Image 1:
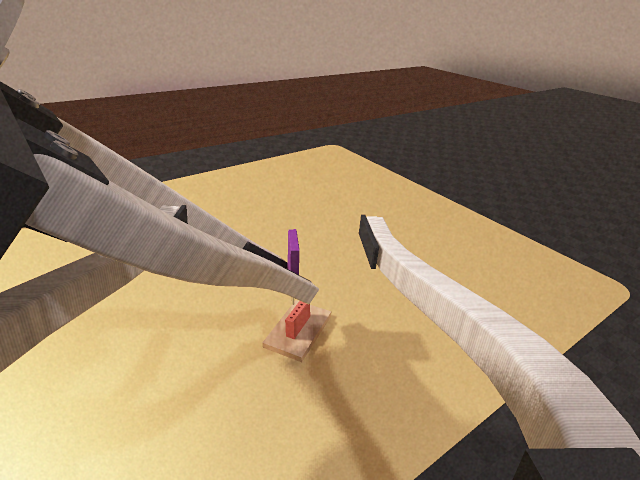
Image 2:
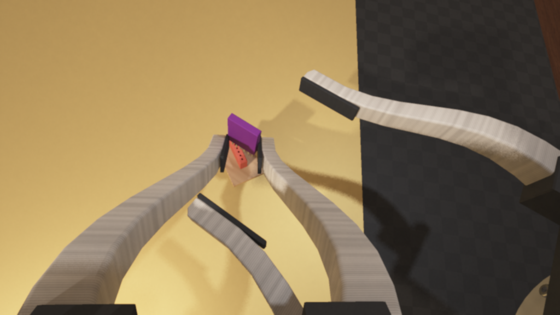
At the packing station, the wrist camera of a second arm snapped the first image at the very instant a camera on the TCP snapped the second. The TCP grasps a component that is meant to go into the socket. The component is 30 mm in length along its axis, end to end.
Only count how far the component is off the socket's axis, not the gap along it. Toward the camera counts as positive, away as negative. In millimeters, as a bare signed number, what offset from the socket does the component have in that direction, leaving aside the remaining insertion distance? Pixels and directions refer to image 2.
5
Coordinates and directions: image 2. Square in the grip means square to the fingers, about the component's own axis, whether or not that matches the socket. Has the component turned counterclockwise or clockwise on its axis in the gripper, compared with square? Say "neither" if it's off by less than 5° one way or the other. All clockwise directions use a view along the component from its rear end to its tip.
Clockwise
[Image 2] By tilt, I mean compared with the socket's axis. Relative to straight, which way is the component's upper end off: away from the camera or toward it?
Its upper end is off away from the camera.
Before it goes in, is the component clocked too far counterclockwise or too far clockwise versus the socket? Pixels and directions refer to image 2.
counterclockwise
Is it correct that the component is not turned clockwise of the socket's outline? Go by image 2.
Yes
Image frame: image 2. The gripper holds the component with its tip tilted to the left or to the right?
The tip is tilted to the left.
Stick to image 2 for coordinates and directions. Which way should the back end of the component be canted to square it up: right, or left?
It should be canted left.
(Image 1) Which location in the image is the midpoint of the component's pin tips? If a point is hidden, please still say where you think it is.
(292, 294)
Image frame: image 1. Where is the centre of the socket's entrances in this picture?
(298, 309)
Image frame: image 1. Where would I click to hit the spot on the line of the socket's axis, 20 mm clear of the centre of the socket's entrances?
(297, 276)
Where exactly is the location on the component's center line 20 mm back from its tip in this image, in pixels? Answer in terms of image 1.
(293, 258)
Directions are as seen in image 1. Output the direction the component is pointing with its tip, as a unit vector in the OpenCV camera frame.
[-0.07, 0.84, 0.54]
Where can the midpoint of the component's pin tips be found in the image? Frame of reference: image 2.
(242, 149)
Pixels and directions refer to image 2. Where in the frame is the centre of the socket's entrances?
(237, 149)
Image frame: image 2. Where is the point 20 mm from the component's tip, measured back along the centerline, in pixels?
(243, 134)
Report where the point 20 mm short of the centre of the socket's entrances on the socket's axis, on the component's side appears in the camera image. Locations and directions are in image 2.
(237, 136)
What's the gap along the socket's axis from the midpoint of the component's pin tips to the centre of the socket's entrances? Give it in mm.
14 mm
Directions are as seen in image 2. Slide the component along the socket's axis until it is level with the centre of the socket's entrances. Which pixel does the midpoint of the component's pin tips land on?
(242, 157)
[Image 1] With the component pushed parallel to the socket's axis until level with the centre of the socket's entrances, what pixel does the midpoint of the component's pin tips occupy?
(292, 316)
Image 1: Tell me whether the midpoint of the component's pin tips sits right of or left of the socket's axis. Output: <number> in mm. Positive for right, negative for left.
-3
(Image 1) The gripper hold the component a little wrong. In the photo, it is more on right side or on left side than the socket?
Left side
